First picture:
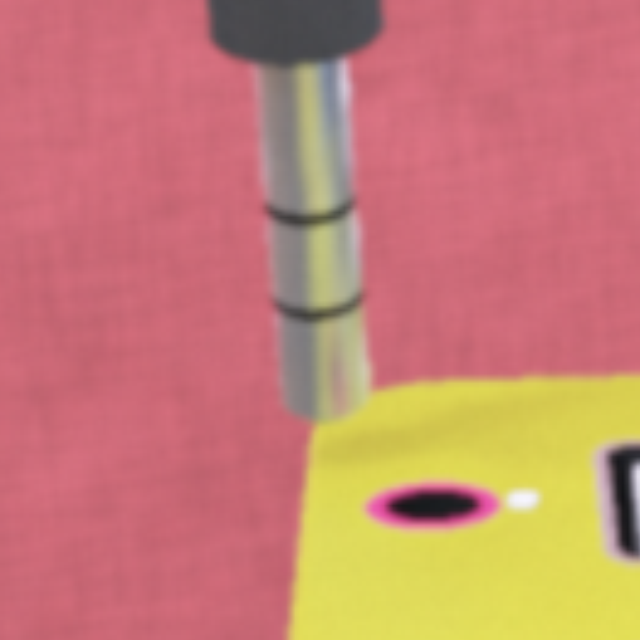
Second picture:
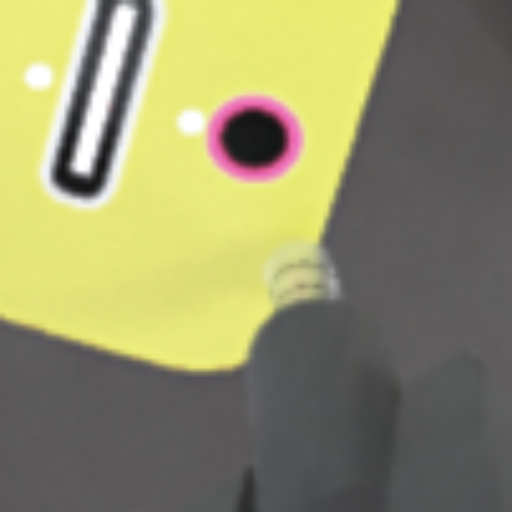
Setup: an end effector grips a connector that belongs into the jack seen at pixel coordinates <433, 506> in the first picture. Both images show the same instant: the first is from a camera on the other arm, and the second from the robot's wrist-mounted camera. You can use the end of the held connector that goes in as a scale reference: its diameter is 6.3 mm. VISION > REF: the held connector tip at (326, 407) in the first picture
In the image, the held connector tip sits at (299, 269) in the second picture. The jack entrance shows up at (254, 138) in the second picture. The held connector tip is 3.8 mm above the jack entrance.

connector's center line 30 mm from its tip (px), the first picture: (296, 28)
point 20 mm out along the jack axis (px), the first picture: (424, 228)
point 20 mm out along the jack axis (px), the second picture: (242, 229)
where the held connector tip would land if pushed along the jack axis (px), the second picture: (300, 251)
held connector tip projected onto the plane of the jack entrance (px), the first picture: (328, 457)

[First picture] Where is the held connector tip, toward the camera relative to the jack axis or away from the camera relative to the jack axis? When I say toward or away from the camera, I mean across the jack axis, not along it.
away

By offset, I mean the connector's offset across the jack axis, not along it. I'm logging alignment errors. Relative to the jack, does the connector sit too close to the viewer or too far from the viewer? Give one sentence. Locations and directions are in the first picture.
It sits too far from the viewer.

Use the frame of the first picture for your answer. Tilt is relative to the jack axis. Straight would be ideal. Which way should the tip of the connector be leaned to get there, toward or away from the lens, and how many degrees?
Toward the lens, 12.5°

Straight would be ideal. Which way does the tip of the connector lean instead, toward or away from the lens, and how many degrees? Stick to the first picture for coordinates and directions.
Away from the lens, 12.5°
